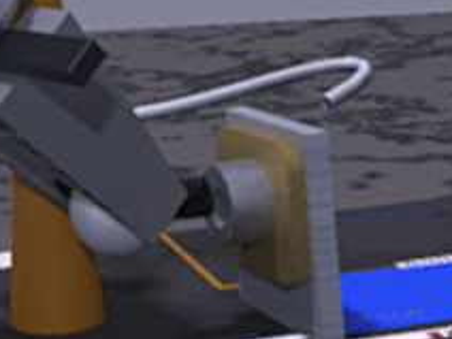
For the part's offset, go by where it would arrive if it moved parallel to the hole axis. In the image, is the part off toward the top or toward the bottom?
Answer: Top
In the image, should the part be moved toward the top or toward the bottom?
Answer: Bottom
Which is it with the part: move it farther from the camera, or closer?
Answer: Move it farther from the camera, 3.3 mm.
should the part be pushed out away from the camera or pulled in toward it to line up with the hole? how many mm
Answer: pushed out away from the camera, 3.3 mm
